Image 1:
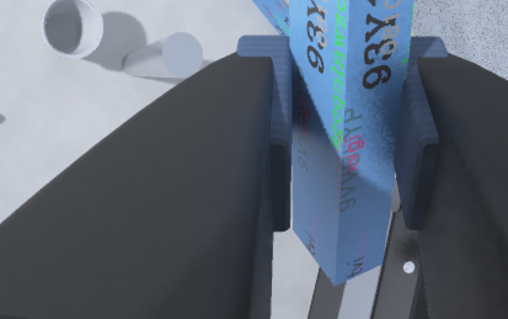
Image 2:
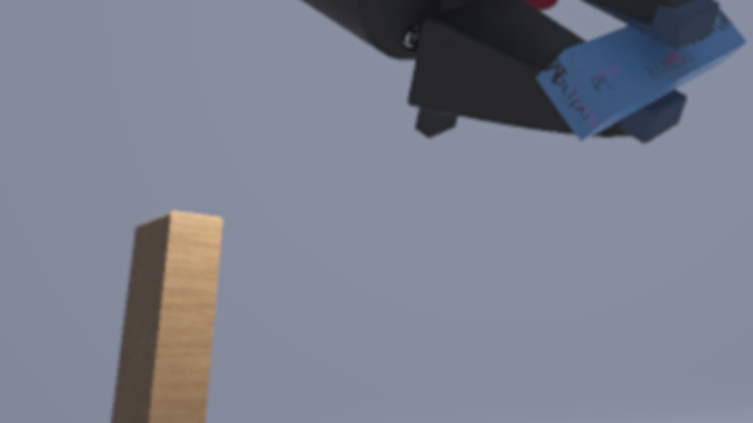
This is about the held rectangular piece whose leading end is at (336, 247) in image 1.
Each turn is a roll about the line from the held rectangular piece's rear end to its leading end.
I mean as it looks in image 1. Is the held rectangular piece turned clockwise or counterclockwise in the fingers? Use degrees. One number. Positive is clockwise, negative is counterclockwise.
-28

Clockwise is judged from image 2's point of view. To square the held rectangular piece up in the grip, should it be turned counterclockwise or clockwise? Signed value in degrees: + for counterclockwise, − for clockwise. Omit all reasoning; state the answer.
28

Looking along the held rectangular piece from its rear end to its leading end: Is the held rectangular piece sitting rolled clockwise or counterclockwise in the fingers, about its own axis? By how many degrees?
counterclockwise, 28 degrees

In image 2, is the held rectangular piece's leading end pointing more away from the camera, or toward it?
toward

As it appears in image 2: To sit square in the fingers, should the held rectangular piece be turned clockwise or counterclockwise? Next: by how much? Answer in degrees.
counterclockwise, 28 degrees
